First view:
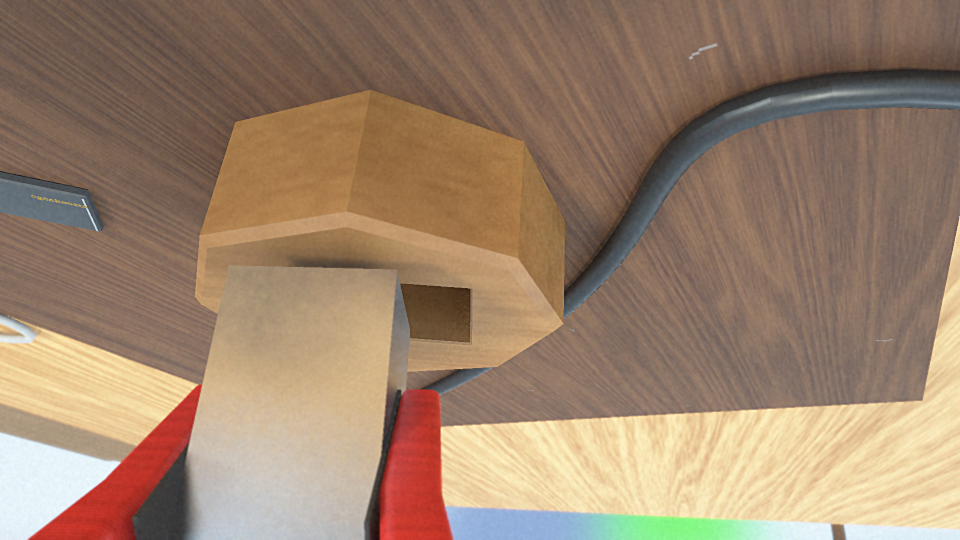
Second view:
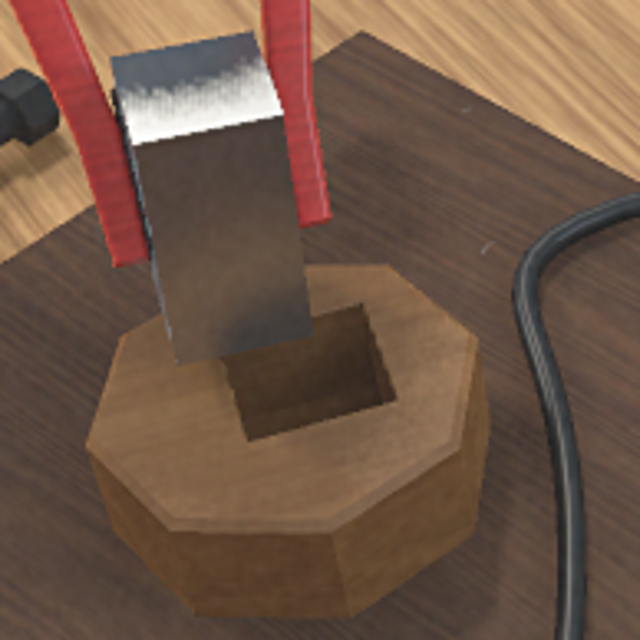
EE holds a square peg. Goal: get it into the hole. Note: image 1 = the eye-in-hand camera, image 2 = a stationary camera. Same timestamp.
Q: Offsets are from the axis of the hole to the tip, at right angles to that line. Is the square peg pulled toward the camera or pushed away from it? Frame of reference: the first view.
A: pulled
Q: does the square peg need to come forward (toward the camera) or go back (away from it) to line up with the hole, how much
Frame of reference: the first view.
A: back, 16.1 mm
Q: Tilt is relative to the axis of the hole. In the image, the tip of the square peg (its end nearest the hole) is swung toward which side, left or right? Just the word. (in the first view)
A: left
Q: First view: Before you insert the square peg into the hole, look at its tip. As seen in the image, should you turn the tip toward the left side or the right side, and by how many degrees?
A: The right side, 3 degrees
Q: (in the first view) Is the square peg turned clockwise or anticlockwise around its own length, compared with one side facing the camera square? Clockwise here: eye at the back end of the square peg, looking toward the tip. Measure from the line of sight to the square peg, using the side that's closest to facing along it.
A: Anticlockwise
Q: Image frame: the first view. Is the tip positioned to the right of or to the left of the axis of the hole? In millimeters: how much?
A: Left, 14.6 mm
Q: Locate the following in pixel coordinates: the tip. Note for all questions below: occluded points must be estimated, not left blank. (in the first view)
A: (329, 301)
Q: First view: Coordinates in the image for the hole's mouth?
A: (398, 314)
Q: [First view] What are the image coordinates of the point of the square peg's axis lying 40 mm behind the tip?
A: (298, 521)
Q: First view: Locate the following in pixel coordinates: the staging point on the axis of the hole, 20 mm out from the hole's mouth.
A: (386, 402)
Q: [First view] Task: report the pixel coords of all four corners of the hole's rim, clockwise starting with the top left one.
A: (312, 277), (470, 289), (469, 344), (340, 334)
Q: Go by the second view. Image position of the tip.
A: (232, 306)
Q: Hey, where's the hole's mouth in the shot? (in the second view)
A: (305, 369)
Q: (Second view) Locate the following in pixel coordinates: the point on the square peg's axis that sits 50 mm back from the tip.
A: (201, 125)
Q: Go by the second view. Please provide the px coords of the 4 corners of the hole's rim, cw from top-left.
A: (217, 340), (361, 301), (396, 399), (247, 441)
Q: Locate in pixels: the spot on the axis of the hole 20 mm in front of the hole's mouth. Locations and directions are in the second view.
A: (290, 302)
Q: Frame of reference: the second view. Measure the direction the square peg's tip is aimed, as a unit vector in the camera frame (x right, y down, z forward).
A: [-0.02, 0.74, 0.67]
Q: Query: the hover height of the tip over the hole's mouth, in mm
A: 6.0 mm
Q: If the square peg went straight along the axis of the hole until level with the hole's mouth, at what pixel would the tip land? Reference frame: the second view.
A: (237, 326)
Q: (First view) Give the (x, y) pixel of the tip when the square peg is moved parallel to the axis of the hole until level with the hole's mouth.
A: (334, 273)
